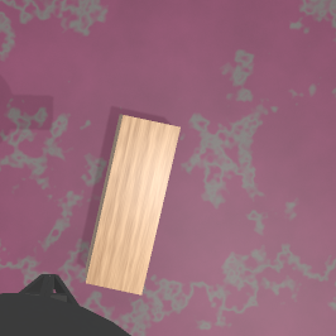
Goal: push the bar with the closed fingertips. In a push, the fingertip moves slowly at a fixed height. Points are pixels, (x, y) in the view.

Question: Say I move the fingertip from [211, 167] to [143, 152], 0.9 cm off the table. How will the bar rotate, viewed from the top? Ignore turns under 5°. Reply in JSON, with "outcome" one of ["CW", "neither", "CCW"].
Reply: {"outcome": "CCW"}
